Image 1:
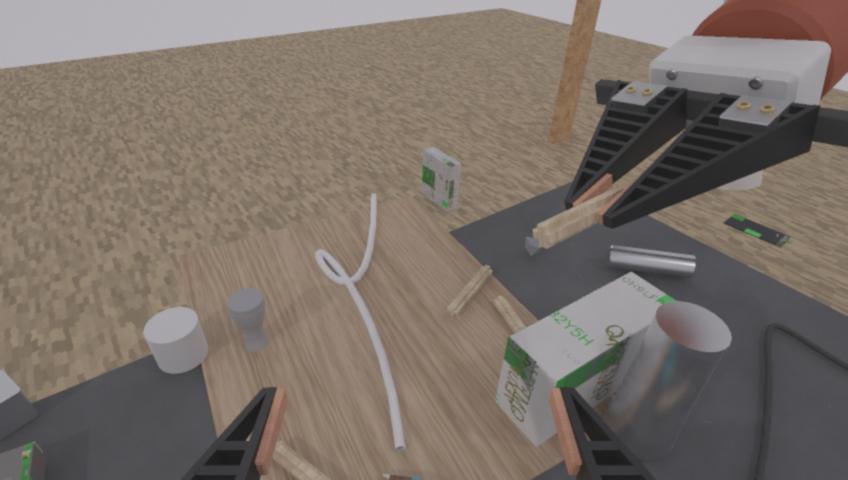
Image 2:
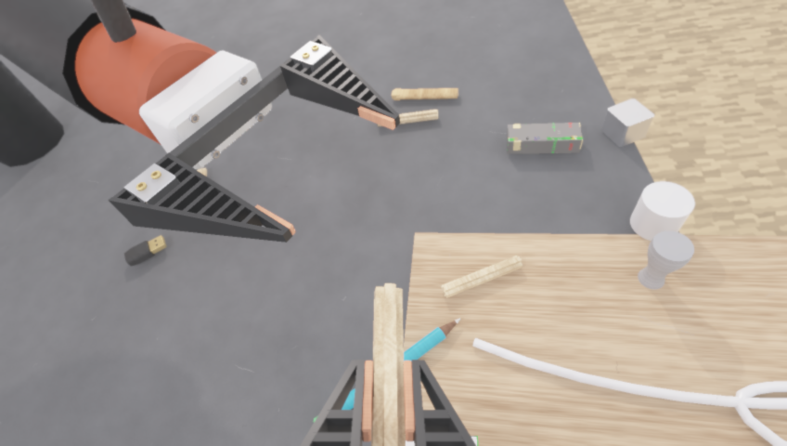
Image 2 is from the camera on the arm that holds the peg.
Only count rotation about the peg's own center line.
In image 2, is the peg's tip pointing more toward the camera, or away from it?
Away

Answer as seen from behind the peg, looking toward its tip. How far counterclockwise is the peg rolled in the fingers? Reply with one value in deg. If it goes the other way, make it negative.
-10

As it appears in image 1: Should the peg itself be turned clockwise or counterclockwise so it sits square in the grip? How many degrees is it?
10 degrees clockwise

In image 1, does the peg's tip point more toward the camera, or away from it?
Toward
